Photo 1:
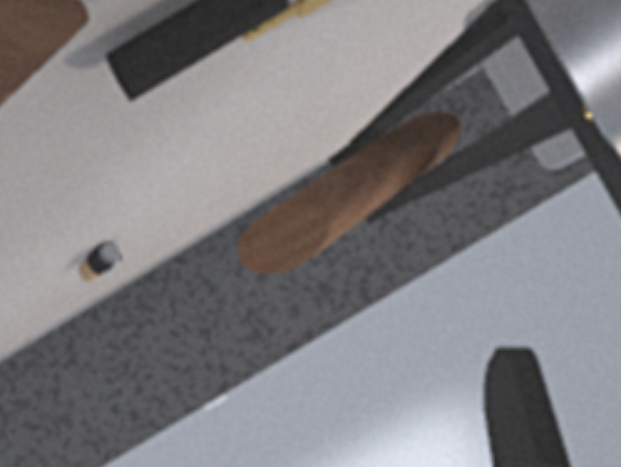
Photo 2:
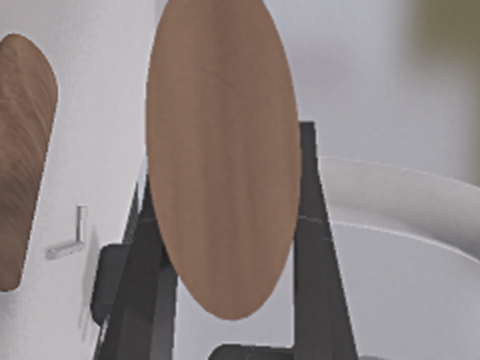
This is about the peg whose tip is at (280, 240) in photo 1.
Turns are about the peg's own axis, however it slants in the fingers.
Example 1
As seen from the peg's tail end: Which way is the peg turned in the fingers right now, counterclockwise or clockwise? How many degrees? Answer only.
4.1° counterclockwise
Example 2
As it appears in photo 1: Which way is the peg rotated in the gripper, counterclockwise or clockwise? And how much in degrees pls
4.1° clockwise
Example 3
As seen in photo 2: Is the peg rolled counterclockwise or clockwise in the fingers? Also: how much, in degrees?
4.1° counterclockwise
